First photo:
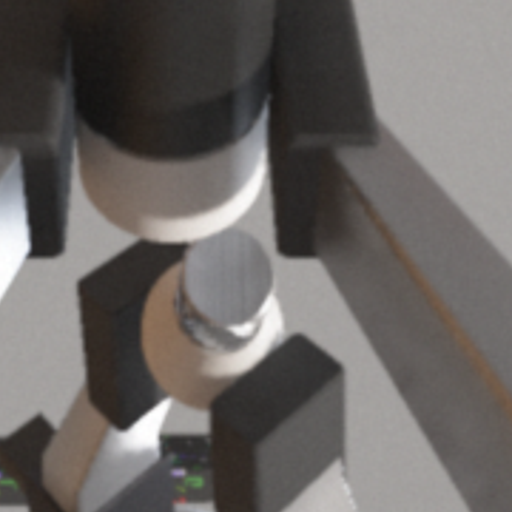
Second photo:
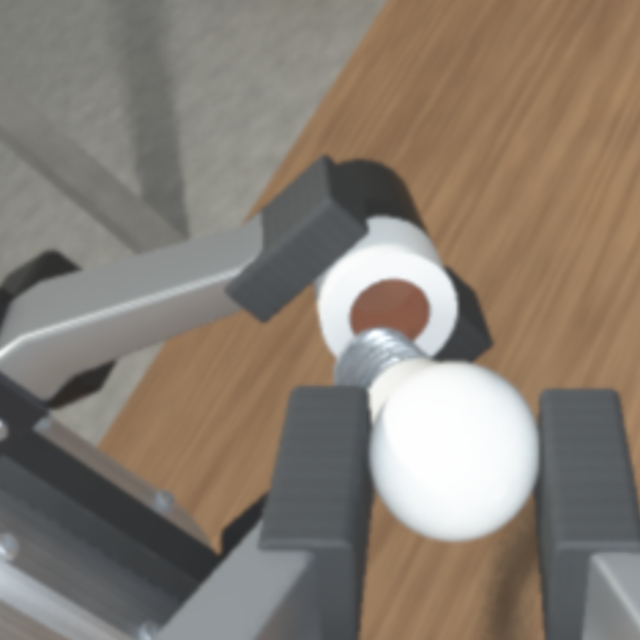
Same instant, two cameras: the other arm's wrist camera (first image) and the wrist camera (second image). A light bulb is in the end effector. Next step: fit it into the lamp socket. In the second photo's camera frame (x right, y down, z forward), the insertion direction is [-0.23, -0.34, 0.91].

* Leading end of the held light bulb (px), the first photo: (228, 275)
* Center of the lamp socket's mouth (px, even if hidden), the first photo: (170, 157)
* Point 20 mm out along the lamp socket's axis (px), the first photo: (170, 248)
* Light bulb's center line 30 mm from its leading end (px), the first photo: (211, 333)
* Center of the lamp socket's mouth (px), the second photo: (390, 314)
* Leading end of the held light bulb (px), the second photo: (373, 368)
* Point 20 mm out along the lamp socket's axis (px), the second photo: (409, 376)
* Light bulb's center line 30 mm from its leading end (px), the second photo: (459, 454)
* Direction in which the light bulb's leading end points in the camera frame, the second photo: [-0.46, -0.19, 0.87]
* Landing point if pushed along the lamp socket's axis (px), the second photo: (353, 292)
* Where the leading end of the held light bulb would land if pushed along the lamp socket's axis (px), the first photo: (234, 165)

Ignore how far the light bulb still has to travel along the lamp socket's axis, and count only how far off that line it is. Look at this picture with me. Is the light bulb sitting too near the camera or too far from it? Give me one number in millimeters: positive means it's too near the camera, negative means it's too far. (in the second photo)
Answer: +6.6 mm

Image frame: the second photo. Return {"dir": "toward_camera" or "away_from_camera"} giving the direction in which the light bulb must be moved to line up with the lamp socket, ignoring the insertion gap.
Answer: {"dir": "away_from_camera"}

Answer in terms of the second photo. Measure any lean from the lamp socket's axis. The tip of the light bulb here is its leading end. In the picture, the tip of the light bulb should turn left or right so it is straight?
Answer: right

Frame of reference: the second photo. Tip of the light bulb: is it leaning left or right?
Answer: Left.

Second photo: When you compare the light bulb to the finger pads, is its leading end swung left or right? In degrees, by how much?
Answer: Left, 26 deg

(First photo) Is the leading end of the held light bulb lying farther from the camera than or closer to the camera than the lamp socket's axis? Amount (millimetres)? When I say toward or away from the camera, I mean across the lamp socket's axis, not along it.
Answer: Closer, 0.9 mm

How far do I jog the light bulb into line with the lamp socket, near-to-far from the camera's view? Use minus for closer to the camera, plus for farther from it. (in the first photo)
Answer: +0.9 mm
